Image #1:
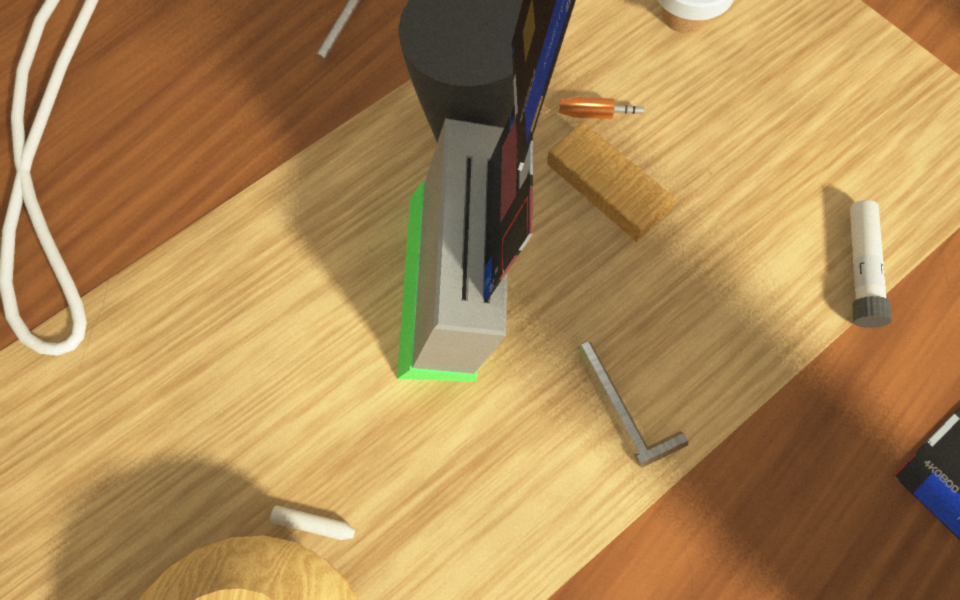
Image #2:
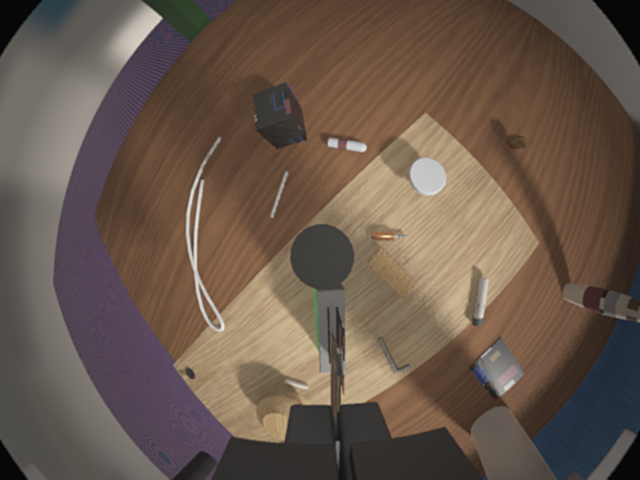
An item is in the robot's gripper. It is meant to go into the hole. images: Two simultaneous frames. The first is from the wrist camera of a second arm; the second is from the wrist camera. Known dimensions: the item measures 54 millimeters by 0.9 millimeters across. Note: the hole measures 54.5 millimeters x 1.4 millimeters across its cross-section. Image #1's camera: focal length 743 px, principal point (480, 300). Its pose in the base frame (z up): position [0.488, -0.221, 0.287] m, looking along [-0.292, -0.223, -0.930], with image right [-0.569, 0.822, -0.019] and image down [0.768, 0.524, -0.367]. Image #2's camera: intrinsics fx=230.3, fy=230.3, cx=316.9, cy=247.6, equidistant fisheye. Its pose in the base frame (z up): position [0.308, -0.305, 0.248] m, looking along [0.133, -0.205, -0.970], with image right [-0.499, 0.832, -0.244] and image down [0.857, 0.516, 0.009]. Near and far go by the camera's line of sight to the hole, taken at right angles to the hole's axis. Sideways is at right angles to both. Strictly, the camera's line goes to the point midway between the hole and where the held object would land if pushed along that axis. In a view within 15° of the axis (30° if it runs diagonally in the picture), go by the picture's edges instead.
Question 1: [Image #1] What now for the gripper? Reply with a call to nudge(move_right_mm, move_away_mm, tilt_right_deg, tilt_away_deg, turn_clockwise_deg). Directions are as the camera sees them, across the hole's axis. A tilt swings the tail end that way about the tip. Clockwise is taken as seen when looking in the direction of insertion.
nudge(2.3, -1.0, 8, -16, -2)
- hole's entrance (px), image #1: (467, 225)
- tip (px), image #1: (516, 101)
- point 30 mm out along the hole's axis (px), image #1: (487, 182)
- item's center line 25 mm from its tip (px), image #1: (540, 14)
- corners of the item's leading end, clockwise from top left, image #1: (511, 46), (514, 47), (521, 167), (517, 166)
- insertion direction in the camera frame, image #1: [-0.23, 0.35, 0.91]
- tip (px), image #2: (331, 375)
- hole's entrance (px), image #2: (329, 337)
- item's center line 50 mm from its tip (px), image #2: (333, 403)
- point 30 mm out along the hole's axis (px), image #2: (331, 351)
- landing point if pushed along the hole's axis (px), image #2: (326, 335)
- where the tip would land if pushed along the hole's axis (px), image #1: (462, 220)
